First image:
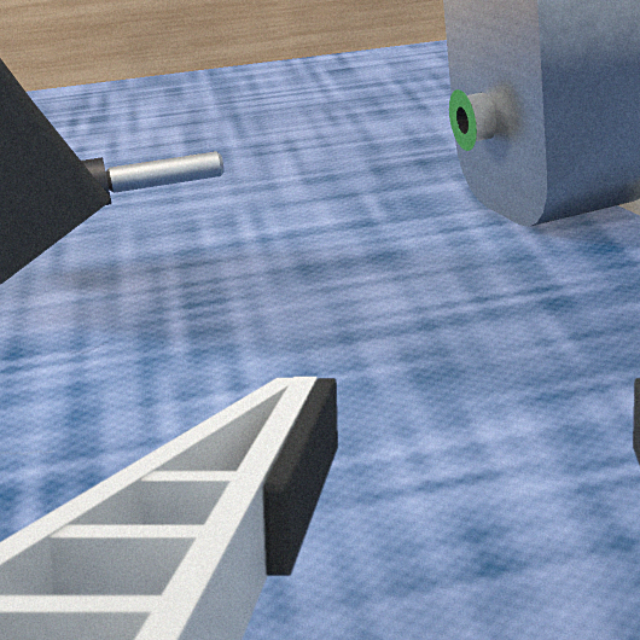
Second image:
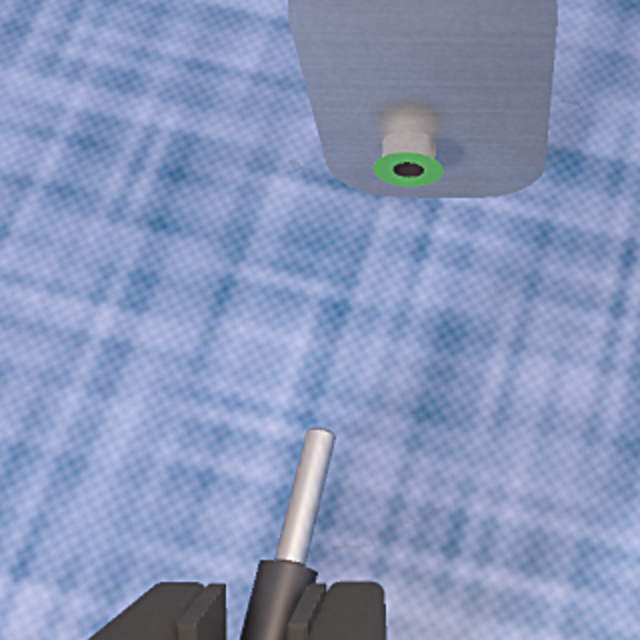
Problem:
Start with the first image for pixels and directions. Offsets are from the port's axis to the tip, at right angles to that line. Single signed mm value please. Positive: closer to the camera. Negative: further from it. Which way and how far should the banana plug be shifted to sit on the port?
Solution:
10.3

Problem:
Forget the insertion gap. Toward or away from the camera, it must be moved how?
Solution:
Toward the camera

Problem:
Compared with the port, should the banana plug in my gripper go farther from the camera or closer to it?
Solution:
It should go closer to the camera.

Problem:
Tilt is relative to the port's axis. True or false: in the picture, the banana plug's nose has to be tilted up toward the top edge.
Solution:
True

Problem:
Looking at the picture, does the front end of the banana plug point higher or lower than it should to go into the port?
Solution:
lower

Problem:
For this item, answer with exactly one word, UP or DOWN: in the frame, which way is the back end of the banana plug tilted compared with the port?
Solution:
UP

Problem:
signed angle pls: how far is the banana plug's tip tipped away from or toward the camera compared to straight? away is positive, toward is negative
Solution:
-9.2°
